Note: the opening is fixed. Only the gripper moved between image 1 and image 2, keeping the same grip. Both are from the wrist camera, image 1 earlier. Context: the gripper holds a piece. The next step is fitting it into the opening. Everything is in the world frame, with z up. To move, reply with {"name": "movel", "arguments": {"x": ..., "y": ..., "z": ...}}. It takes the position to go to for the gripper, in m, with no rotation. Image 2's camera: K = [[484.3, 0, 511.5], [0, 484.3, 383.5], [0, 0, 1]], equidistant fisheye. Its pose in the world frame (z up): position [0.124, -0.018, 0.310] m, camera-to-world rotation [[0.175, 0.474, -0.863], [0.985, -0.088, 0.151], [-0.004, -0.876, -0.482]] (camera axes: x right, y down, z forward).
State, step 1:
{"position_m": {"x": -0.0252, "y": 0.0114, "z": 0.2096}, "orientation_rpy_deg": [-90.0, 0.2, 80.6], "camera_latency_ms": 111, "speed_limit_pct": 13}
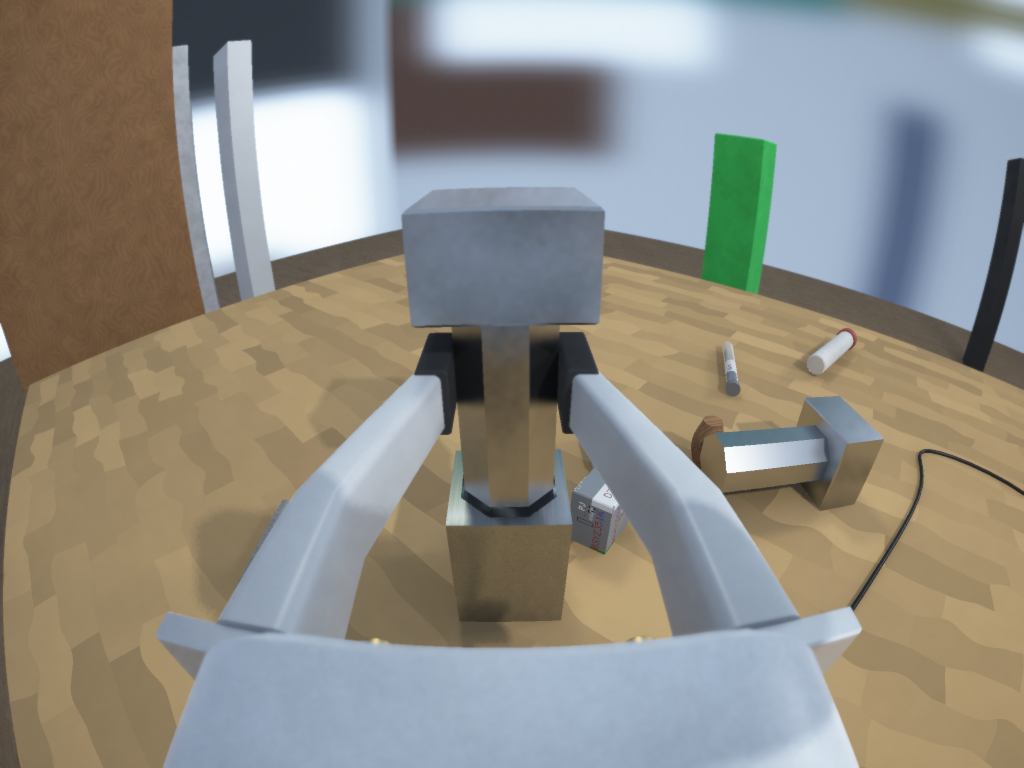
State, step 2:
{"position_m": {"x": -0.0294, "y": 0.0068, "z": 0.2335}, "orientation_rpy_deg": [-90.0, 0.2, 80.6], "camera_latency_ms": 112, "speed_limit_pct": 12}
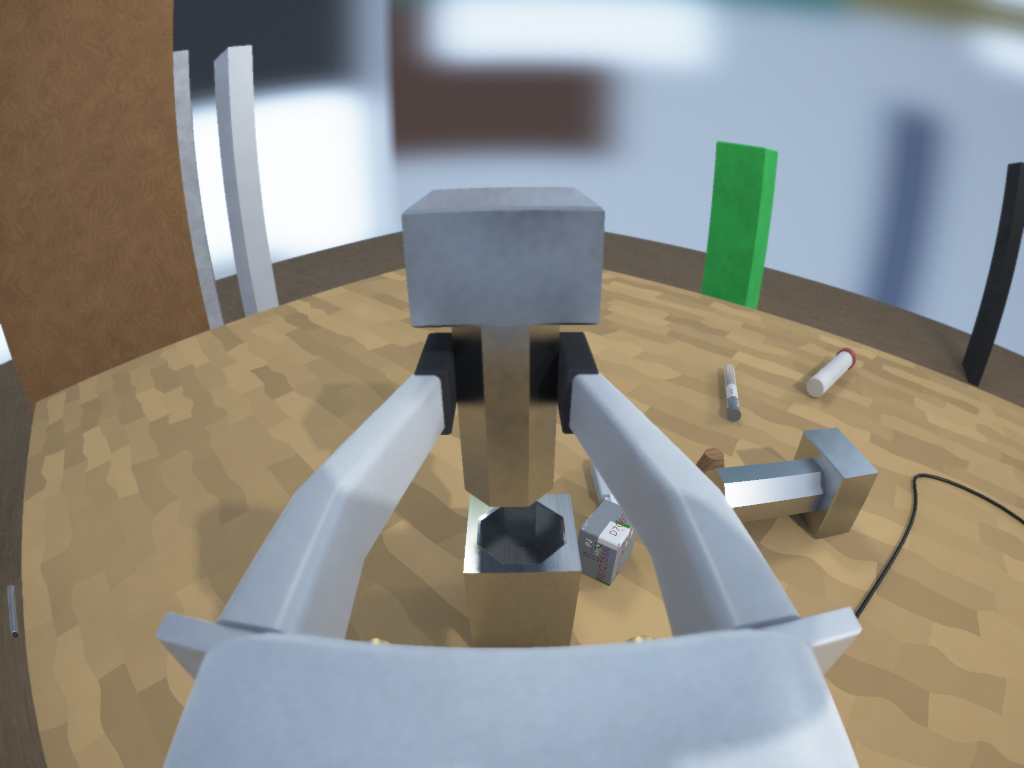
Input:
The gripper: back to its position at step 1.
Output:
{"name": "movel", "arguments": {"x": -0.0252, "y": 0.0114, "z": 0.2096}}
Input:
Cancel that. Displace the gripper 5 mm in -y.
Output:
{"name": "movel", "arguments": {"x": -0.0294, "y": 0.0018, "z": 0.2335}}
